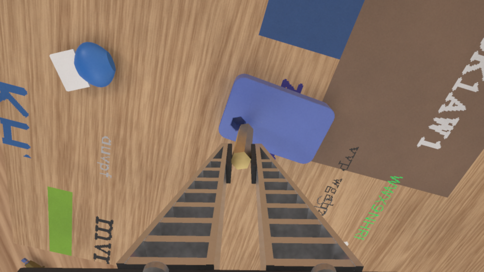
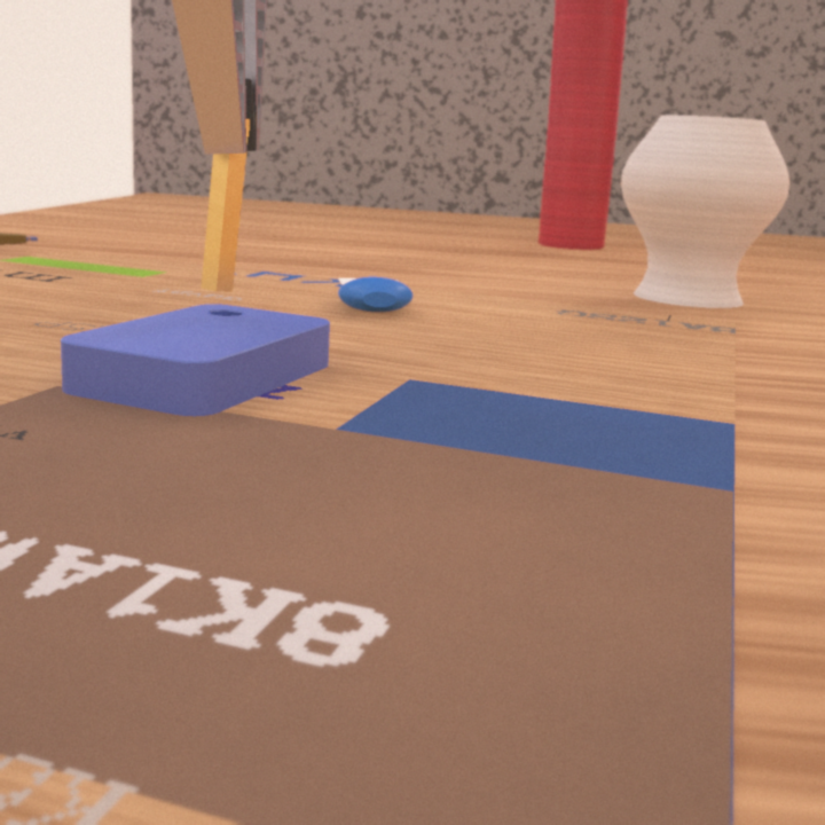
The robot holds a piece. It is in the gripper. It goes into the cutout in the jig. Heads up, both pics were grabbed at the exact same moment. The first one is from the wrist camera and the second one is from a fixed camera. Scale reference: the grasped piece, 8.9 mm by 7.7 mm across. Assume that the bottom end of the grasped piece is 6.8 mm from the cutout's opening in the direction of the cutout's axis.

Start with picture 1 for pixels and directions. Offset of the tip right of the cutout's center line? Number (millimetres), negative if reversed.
4.7
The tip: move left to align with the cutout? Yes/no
yes
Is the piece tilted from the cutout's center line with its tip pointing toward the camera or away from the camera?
away
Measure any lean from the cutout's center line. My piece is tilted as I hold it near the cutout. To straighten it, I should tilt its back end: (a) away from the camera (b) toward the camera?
a
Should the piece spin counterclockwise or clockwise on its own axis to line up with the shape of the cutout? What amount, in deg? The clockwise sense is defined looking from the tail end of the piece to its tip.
0°
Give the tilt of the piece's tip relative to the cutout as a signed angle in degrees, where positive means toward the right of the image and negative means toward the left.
+2°
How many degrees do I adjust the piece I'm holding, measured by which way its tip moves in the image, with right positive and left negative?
-2°
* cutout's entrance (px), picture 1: [238, 123]
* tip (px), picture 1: [245, 130]
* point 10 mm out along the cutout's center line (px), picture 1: [237, 130]
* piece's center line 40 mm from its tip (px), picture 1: [241, 158]
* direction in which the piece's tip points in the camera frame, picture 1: [0.07, -0.33, 0.94]
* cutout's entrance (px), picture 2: [225, 312]
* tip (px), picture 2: [217, 289]
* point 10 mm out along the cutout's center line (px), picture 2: [226, 274]
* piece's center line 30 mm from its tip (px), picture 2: [228, 168]
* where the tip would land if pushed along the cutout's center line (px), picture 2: [216, 315]
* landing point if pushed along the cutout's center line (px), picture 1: [246, 125]
